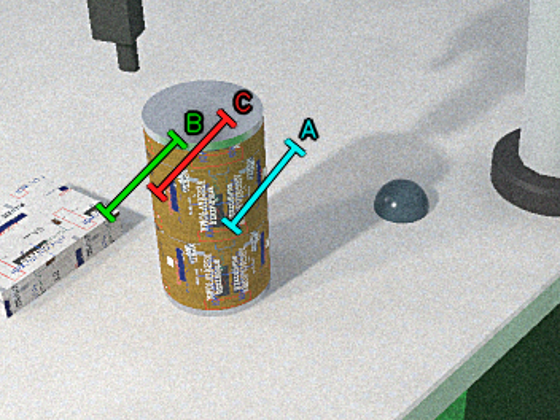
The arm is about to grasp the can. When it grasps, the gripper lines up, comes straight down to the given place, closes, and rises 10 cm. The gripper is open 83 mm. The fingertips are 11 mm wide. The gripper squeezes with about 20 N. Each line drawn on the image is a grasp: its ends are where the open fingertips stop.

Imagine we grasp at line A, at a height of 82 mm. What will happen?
It slips out as the fingers close.
